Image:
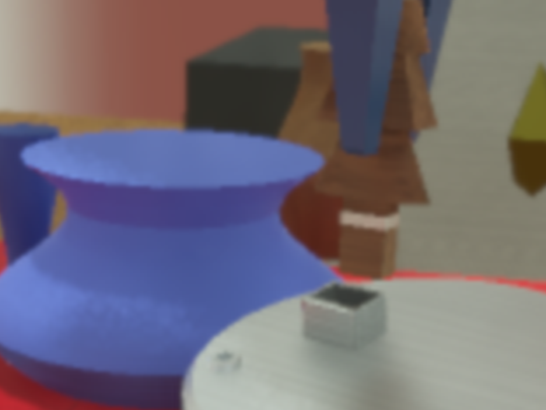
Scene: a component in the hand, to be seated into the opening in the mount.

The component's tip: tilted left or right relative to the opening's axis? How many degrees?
left, 7°
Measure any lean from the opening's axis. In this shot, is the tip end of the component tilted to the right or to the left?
It's tilted to the left.
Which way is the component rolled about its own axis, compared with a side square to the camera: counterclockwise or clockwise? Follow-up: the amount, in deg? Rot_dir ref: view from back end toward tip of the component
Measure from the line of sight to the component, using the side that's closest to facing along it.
Unclear from this view: somewhere between 41° clockwise and 6° clockwise. A closer look or another angle would help.
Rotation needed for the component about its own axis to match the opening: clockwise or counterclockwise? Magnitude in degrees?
Can't tell exactly from this view: somewhere between 17° clockwise and 18° counterclockwise. A closer look or another angle would help.
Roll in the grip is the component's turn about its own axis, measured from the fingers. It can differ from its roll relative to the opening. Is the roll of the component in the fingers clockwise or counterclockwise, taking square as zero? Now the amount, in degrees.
Unclear from this view: probably between 27° clockwise and 8° counterclockwise. A closer look or another angle would help.
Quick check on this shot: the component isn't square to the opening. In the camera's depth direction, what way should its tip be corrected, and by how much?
Away from the camera, 9°
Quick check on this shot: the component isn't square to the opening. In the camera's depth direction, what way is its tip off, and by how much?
Toward the camera, 9°
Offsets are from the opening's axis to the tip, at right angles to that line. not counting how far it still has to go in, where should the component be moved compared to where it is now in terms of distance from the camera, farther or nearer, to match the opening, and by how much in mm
nearer, 3.2 mm
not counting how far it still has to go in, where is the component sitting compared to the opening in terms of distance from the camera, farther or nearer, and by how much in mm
farther, 3.2 mm
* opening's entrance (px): (343, 295)
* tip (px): (366, 274)
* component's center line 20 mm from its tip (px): (373, 169)
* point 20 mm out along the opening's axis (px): (337, 194)
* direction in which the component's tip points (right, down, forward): [-0.06, 0.95, 0.30]
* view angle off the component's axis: 77°
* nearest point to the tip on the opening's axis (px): (342, 282)
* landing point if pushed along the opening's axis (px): (366, 287)
